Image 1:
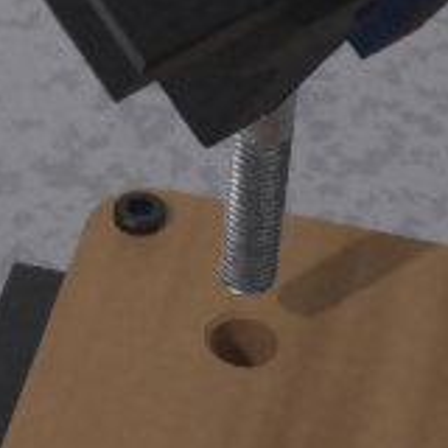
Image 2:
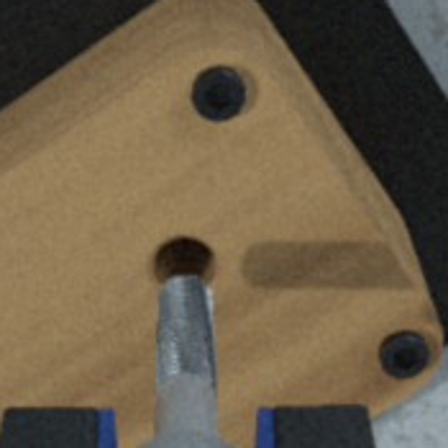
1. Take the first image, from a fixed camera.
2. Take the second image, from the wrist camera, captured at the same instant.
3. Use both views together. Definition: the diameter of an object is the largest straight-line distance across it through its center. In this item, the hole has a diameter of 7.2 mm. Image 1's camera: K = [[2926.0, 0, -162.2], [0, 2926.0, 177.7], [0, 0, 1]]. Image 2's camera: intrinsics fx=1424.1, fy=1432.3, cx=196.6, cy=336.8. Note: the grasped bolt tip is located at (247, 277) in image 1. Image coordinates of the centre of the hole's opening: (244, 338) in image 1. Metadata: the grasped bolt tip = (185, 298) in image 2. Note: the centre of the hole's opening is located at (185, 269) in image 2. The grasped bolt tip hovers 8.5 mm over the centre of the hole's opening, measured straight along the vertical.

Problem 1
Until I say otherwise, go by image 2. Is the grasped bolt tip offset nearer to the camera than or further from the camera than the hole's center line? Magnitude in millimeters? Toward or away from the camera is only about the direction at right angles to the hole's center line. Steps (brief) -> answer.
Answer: Image 2: tip at (185, 298), hole at (185, 269)
Image 1: tip at (247, 277), hole at (244, 338)
Let g be the gap along the axis, d the offset away from image 2's camera, and s the offset to the right in image 2
s ≈ 0.0 mm
In image 2 it looks 3.1 mm out along the axis: 0.43 g + 0.91 d = 3.1
In image 1 it looks 6.2 mm out along the axis: 0.7 g - 0.48 d + 0.53 s = 6.2
Solving: g = 8.5 mm, d = -0.6 mm
Answer: Nearer, 0.6 mm
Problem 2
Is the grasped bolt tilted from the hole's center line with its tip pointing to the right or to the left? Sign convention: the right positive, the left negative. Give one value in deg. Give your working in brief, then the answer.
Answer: Tip at (185, 298)
20 mm back along its center line: (185, 393)
If it were straight, that would be at (185, 393)
The difference has a component of 0.3 px to the left
At about 10.61 px/mm, that's 0.3 / 10.61 = 0.0 mm
Its rear end leans asin(0.0 / 20) = 0° that way
Answer: 0
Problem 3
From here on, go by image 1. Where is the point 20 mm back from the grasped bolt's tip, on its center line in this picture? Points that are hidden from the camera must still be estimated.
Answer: (263, 132)
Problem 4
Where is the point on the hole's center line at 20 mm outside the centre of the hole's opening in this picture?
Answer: (260, 198)
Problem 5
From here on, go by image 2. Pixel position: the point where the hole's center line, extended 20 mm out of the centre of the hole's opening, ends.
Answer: (185, 355)
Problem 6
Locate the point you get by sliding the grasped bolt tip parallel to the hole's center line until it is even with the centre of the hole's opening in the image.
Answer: (184, 264)
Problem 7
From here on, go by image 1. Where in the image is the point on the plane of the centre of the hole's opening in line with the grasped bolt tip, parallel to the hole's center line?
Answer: (241, 335)
